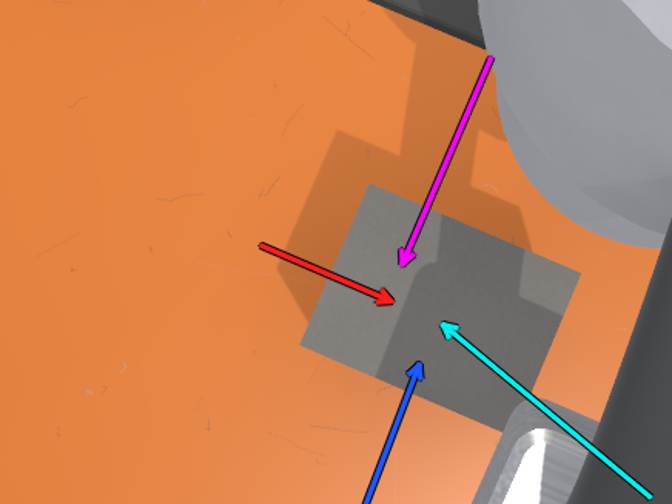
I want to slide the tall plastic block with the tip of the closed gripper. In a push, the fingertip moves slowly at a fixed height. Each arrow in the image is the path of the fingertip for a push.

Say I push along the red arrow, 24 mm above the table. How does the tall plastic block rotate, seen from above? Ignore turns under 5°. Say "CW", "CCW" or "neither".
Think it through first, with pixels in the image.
The push goes from [261, 245] to [391, 301].
In the image, it goes mostly right.
The center of mass is at [438, 317].
The push's line passes through the center of mass.
Pushing right, through the center of mass, slides it with almost no turn.
Answer: neither
